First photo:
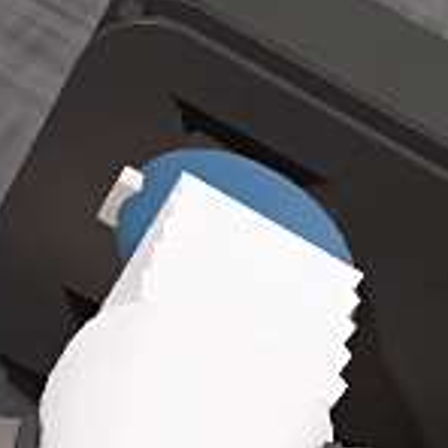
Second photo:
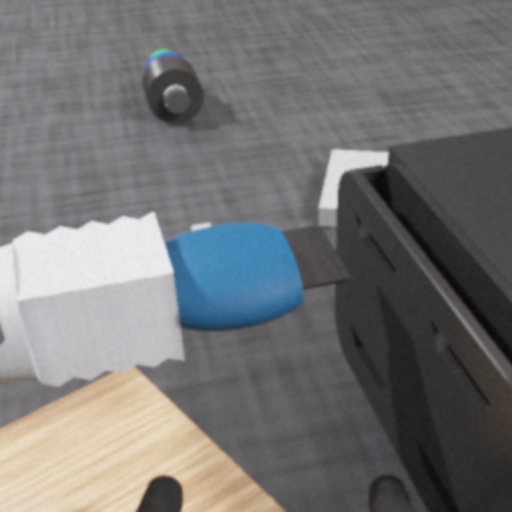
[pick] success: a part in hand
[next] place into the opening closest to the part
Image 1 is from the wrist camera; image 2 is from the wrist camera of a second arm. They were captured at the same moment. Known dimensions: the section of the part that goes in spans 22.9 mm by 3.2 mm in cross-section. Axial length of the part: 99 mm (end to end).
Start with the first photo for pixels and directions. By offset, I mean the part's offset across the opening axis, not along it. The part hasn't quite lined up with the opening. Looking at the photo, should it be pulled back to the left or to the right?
It should be pulled back to the left.
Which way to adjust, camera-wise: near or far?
Far.
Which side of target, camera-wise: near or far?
Near.
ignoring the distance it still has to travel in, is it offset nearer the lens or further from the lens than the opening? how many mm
nearer the lens, 1.6 mm
